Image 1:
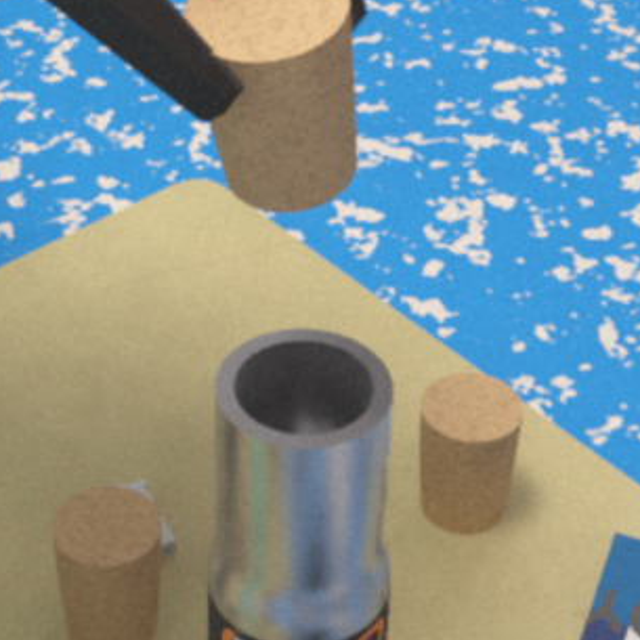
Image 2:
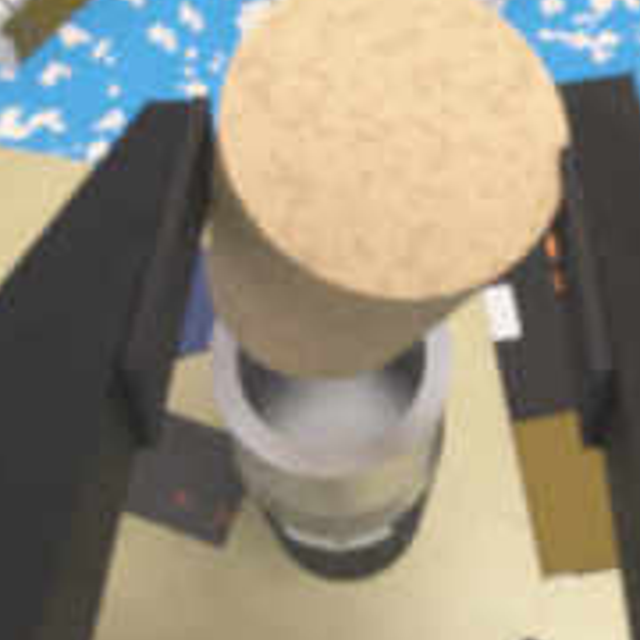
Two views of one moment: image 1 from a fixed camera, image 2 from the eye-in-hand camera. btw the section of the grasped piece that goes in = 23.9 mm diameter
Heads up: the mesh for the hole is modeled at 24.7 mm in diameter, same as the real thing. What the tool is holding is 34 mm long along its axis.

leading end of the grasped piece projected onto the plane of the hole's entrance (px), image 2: [333, 381]
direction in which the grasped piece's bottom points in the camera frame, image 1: [0.13, 0.73, 0.67]
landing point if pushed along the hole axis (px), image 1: [286, 378]
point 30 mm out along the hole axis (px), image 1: [307, 251]
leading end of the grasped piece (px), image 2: [322, 267]
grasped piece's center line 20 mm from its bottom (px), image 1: [276, 73]
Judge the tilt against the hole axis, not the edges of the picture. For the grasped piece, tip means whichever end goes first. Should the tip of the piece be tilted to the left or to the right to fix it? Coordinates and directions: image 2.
The tip should be tilted to the right.
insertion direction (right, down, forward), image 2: [-0.05, 0.41, 0.91]
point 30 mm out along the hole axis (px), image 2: [324, 283]
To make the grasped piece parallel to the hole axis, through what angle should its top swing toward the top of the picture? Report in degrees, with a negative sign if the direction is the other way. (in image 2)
0
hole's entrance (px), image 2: [331, 353]
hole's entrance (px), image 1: [303, 386]
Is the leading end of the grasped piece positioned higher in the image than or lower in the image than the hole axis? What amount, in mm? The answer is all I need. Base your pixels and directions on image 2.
4 mm lower
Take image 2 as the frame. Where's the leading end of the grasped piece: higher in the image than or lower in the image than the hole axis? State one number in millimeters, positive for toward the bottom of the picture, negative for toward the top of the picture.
4
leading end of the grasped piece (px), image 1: [291, 165]
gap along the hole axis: 46 mm
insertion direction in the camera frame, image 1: [0.00, 0.82, 0.57]
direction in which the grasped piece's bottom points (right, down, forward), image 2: [-0.25, 0.39, 0.89]
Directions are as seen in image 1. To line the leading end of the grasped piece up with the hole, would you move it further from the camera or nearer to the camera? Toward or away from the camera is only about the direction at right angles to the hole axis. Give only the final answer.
nearer
